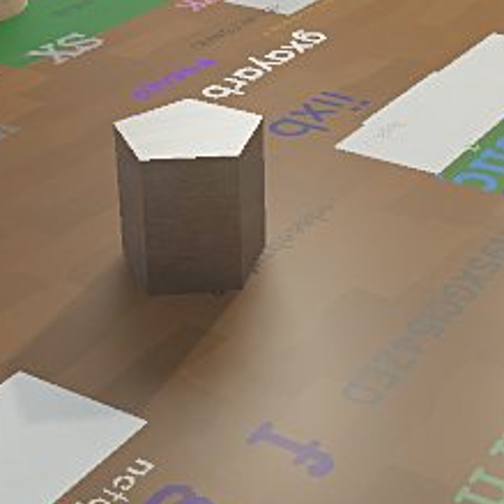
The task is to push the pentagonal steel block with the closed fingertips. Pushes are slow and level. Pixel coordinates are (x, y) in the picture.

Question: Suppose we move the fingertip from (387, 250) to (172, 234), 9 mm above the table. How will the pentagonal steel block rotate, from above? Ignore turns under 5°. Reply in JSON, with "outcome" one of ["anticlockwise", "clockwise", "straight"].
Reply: {"outcome": "clockwise"}
